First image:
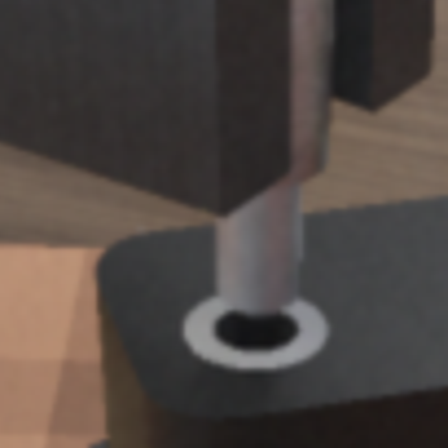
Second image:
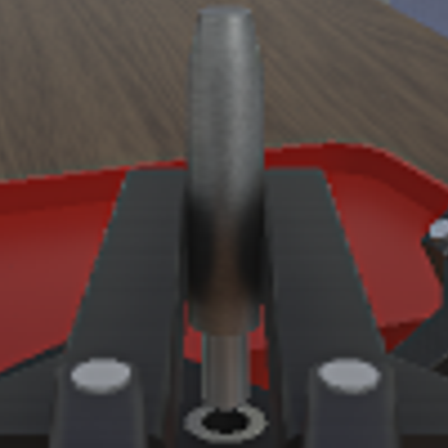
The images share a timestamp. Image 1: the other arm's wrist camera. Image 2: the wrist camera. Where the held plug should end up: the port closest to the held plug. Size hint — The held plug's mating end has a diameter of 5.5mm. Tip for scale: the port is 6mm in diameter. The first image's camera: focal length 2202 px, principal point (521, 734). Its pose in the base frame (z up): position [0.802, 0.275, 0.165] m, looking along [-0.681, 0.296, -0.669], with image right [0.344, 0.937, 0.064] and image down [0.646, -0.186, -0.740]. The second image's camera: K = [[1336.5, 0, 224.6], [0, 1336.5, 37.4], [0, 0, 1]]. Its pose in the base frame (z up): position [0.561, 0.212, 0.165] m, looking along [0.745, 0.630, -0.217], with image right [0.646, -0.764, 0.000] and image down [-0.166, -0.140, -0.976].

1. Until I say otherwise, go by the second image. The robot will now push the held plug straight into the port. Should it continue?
Yes. It's lined up and straight, so push it straight in.
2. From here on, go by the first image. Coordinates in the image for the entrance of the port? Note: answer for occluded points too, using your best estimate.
(256, 329)
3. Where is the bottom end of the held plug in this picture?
(258, 301)
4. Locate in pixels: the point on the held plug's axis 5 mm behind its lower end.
(258, 235)
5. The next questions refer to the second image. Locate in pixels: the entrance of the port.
(225, 421)
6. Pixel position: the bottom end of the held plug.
(225, 404)
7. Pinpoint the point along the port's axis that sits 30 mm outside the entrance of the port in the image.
(225, 188)
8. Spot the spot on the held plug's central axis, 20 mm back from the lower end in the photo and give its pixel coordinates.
(225, 249)
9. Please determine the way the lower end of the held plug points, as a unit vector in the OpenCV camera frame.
[0.00, 0.98, 0.20]
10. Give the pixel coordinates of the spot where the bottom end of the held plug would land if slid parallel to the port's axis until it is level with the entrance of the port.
(225, 421)
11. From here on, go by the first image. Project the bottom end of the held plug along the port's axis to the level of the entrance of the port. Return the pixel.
(258, 329)
